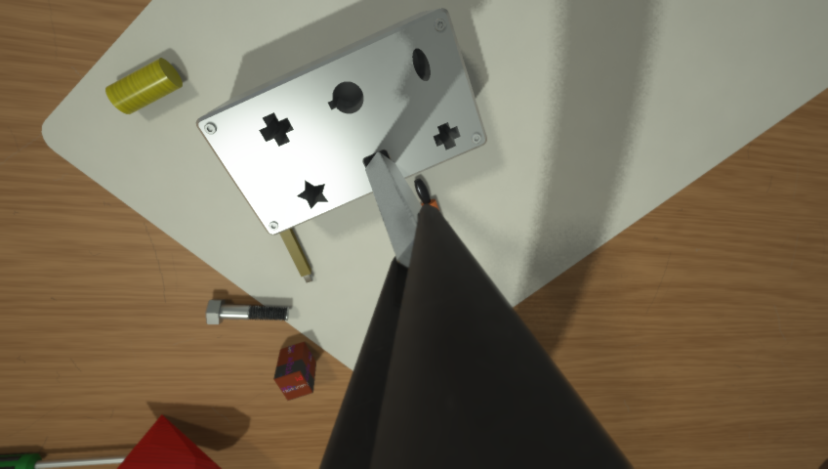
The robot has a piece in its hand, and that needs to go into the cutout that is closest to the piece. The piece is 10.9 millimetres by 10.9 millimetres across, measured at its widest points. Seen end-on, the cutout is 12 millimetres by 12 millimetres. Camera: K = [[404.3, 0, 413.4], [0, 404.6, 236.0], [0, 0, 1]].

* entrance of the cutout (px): [379, 165]
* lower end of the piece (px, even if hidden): [380, 167]
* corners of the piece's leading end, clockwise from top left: [378, 152], [395, 164], [382, 181], [365, 169]
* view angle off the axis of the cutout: 17.8°
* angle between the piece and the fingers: 12.7°
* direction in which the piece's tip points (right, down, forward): [-0.21, -0.43, 0.88]
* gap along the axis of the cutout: 3 mm
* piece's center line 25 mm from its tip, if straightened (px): [384, 185]
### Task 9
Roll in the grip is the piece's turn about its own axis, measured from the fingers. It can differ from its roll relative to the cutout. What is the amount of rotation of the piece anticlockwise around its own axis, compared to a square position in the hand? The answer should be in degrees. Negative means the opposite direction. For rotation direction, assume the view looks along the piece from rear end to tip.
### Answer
-13.7
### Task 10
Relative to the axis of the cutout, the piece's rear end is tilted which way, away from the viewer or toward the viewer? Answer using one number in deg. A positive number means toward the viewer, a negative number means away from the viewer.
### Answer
1.0
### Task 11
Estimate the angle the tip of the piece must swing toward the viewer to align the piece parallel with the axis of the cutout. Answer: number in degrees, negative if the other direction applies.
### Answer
1.0
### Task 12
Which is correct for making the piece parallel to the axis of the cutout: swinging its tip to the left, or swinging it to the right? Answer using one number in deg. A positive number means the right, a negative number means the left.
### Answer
4.3
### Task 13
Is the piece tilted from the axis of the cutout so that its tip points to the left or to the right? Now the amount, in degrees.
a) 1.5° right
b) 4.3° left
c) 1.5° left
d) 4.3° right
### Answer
b
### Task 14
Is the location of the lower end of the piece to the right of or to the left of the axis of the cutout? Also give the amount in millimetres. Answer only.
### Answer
0 mm
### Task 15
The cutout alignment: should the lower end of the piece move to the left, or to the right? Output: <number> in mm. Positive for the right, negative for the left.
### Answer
0
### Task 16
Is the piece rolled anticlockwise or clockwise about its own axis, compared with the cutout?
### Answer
anticlockwise
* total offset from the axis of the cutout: 0 mm
